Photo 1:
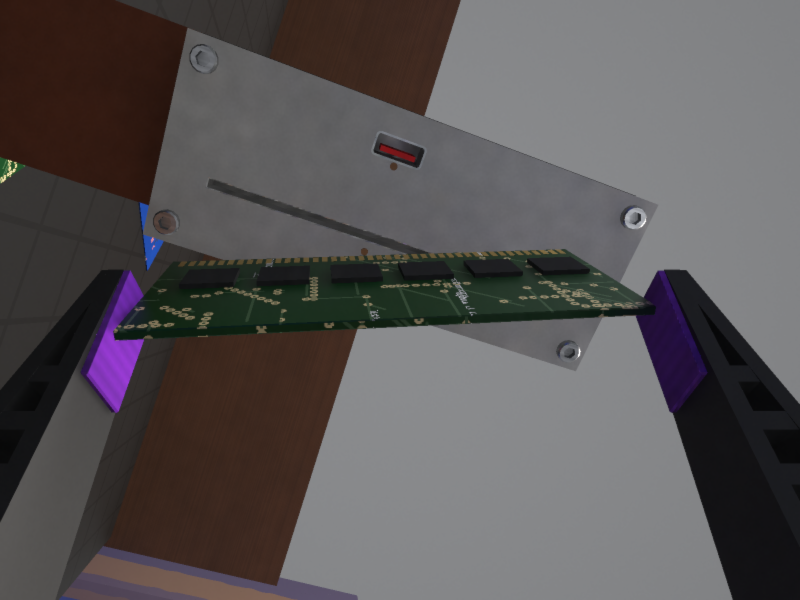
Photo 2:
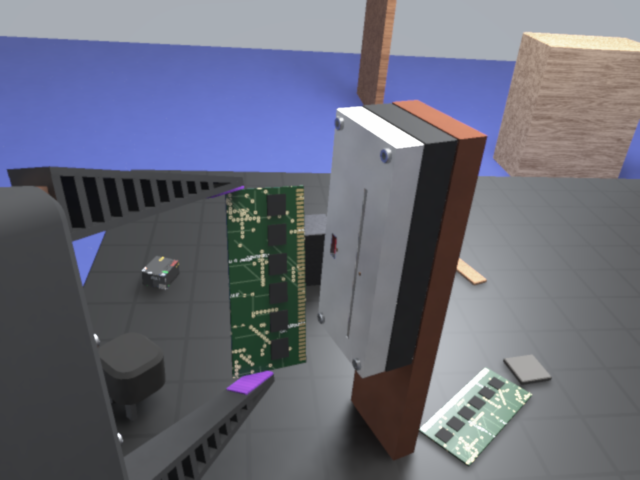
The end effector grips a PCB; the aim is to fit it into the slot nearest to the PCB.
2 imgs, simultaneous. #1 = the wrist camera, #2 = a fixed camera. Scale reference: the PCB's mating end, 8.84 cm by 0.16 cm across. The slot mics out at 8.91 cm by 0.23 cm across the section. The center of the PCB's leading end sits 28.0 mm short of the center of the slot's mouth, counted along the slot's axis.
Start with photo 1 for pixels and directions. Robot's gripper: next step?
Tilt the PCB's back end 5° to the left, pivoting on its leading end. Twist it 19° clockwise, as seen from its back end. Shift the PCB 1.7 mm to the left and 1.2 mm toward the bottom of the picture. Then guide it straight in.
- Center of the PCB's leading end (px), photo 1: (377, 258)
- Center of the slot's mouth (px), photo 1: (369, 237)
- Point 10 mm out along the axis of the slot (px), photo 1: (369, 245)
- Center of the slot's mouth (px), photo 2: (355, 269)
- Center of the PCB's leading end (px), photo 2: (304, 276)
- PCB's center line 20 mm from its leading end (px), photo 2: (266, 281)
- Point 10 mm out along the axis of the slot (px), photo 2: (338, 273)
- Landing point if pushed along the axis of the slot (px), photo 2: (354, 265)
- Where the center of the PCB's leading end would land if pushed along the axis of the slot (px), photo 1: (375, 232)
